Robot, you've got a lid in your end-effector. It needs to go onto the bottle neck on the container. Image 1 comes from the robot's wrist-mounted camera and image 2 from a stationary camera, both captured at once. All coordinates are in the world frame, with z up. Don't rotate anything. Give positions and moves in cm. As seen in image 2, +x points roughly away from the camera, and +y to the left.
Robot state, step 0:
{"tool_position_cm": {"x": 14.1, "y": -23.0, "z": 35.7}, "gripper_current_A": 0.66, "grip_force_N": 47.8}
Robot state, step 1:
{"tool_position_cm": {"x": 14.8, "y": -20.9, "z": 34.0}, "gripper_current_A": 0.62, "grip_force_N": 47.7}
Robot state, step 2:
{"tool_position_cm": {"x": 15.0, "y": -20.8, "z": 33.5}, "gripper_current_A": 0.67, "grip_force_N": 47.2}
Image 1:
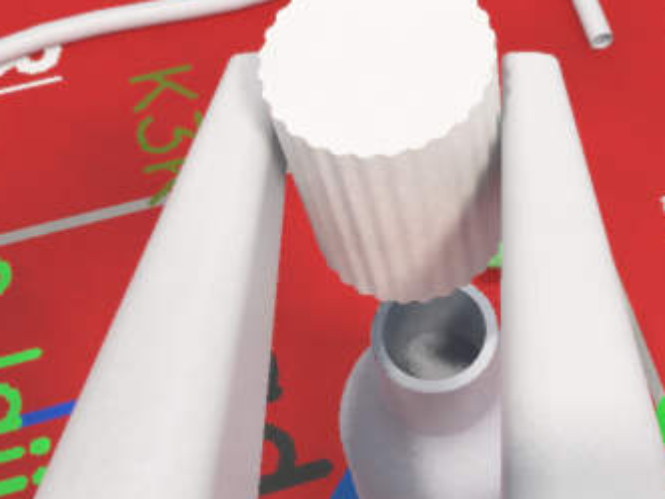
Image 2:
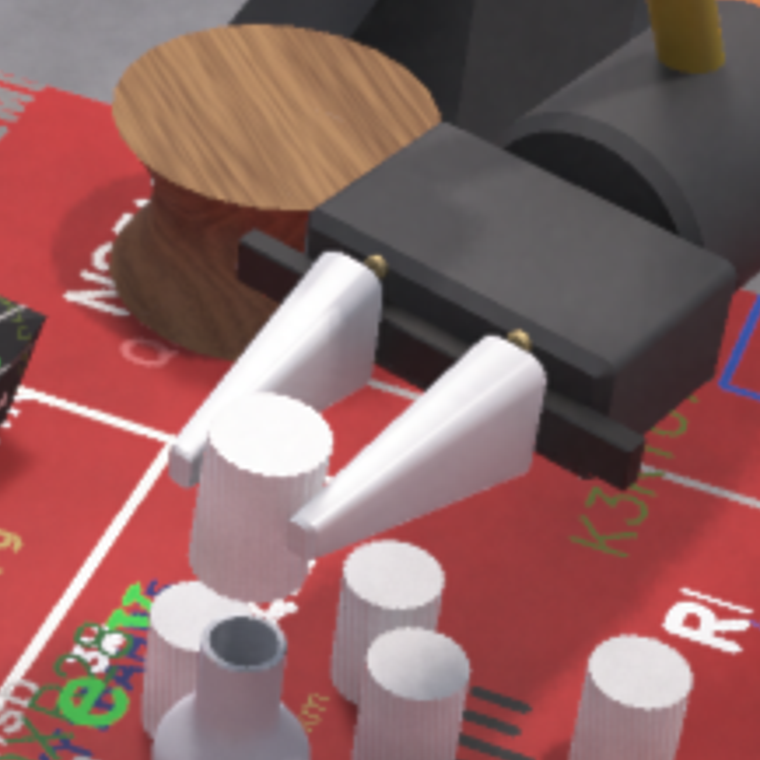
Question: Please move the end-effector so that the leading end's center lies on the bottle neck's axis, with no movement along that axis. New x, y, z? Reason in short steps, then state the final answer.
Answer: Now at {"x": 15.0, "y": -20.8, "z": 33.5}
Move by {"x": 0.4, "y": -0.2, "z": 0.0}
x: 15.0 + 0.4 = 15.4
y: -20.8 - 0.2 = -21.0
z: 33.5 + 0.0 = 33.5
Answer: {"x": 15.4, "y": -21.0, "z": 33.5}
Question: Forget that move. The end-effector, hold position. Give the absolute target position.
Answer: {"x": 15.0, "y": -20.8, "z": 33.5}
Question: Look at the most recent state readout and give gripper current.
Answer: 0.67 A
